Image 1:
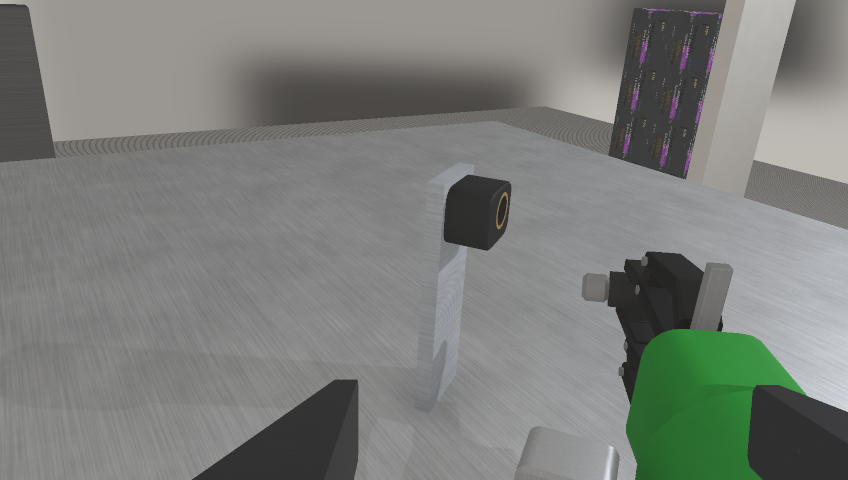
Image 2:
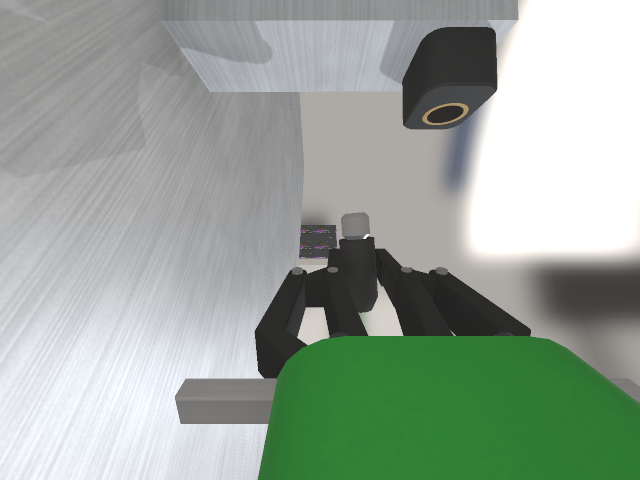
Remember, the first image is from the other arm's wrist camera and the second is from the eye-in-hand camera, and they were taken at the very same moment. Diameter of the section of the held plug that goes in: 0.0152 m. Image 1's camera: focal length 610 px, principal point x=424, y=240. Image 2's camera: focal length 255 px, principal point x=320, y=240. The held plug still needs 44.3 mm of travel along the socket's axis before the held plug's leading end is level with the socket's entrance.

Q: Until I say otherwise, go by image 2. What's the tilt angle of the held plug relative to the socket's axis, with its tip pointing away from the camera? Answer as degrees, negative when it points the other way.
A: -9
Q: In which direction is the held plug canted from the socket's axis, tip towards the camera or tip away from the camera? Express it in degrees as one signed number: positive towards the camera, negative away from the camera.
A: 9
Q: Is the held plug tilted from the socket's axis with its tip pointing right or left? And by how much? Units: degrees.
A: left, 2 deg
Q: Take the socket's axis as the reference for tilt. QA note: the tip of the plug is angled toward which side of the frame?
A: Left
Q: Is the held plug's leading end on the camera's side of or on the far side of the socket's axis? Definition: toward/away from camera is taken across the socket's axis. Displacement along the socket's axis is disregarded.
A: far side
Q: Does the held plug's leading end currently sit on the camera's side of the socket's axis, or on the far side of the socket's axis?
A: far side
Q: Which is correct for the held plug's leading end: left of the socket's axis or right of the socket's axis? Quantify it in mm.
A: left, 44.4 mm
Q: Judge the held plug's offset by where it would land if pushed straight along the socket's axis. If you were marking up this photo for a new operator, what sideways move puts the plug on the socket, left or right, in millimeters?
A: Right, 44.4 mm
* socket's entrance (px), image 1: x=502, y=210
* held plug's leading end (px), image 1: x=582, y=286
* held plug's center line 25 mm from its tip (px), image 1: x=630, y=290
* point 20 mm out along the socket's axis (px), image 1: x=539, y=217
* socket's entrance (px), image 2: x=444, y=114
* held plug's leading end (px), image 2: x=354, y=212
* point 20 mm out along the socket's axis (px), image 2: x=445, y=156
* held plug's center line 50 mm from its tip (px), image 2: x=360, y=302
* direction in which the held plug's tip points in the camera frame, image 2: [-0.09, -0.99, -0.09]
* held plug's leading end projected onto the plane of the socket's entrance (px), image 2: x=353, y=132
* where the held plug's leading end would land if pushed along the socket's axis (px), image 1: x=504, y=268
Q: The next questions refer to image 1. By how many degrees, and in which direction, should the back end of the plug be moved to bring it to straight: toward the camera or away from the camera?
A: 5°, toward the camera
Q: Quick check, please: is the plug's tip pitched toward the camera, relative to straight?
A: Yes
